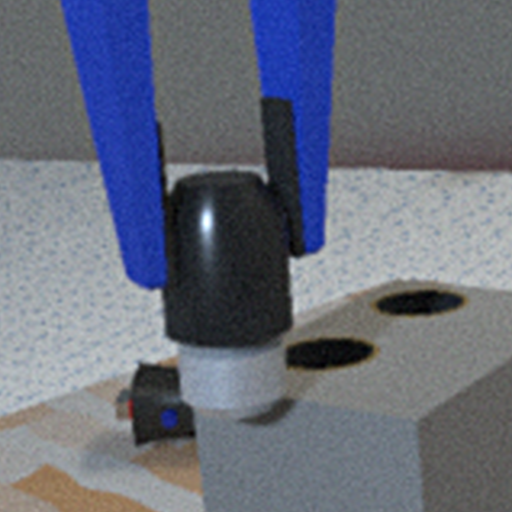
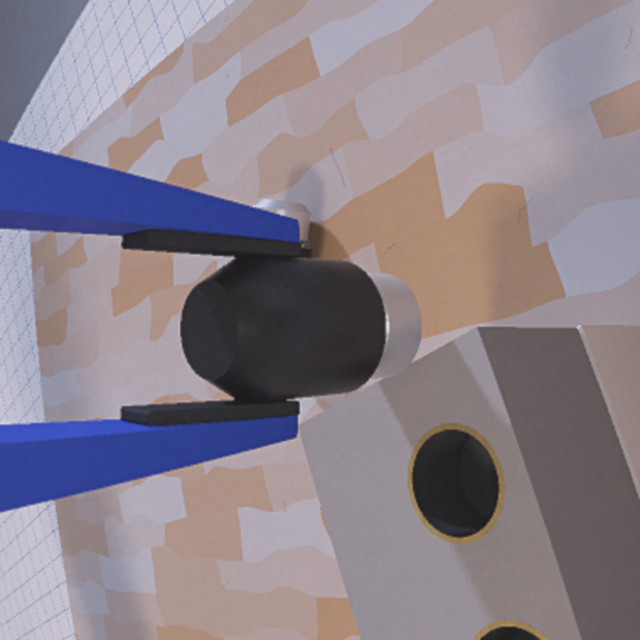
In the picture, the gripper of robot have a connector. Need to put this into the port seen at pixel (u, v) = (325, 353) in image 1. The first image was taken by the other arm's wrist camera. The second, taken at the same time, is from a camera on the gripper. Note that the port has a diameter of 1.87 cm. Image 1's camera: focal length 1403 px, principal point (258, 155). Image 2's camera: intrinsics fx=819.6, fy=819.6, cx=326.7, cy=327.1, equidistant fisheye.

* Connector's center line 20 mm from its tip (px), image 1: (226, 294)
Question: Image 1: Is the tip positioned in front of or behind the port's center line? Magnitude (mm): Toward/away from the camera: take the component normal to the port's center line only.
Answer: 24.9 mm in front
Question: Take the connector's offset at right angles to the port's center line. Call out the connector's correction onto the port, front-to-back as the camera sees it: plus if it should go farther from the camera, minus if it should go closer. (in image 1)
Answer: +24.9 mm
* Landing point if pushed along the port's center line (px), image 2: (393, 325)
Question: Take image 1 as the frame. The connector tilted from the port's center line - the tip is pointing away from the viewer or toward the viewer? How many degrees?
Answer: 1.1° toward
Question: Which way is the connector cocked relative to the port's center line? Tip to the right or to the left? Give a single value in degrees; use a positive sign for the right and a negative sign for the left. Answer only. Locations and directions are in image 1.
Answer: -1.0
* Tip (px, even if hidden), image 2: (392, 325)
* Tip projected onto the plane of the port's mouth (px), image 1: (235, 407)
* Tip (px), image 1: (235, 406)
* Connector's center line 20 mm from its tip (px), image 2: (310, 327)
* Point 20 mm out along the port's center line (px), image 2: (373, 501)
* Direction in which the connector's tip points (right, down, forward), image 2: [0.72, -0.02, 0.70]
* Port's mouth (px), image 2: (453, 483)
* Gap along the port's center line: 0.3 mm
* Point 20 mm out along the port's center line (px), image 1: (316, 251)
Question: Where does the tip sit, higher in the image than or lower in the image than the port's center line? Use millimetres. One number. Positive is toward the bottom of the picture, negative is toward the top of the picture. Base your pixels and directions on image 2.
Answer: -28.4
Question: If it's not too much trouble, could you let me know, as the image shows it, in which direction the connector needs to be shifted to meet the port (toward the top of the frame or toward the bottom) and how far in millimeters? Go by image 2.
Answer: Toward the bottom of the frame, 28.4 mm
